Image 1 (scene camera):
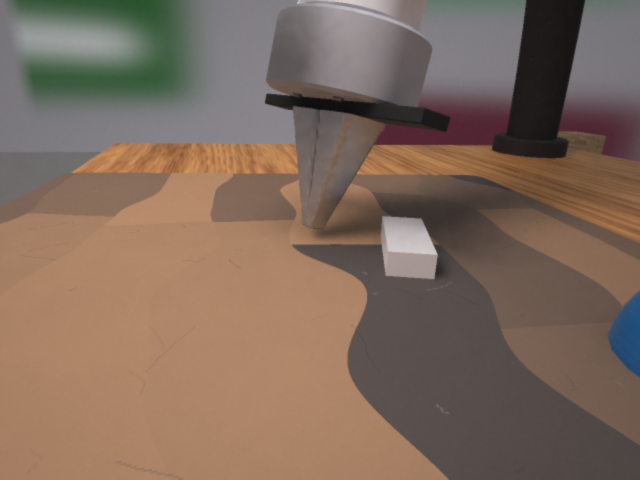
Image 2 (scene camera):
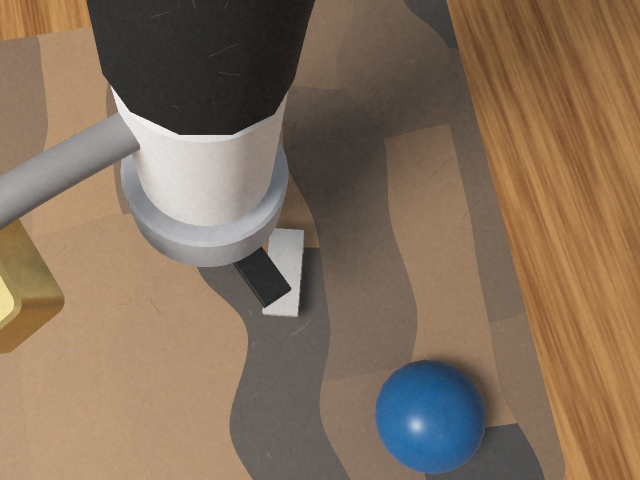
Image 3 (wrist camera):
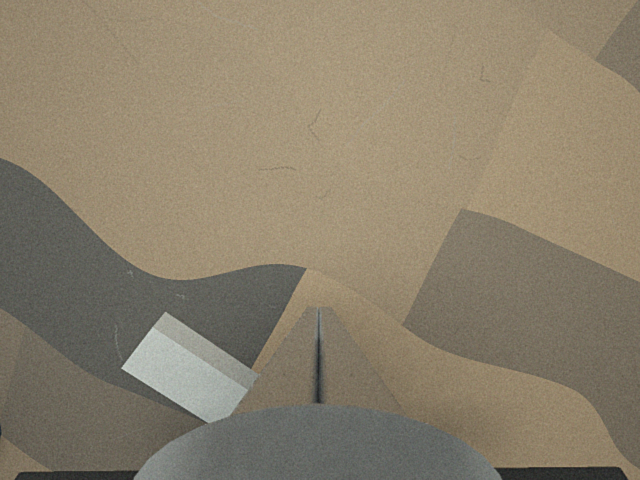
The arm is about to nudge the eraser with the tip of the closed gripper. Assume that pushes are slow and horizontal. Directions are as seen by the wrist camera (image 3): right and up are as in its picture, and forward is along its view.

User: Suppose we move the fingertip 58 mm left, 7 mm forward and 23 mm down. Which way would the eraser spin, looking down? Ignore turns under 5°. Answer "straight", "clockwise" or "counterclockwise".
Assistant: counterclockwise

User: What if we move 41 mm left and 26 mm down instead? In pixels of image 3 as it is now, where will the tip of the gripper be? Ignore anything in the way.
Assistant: (201, 390)
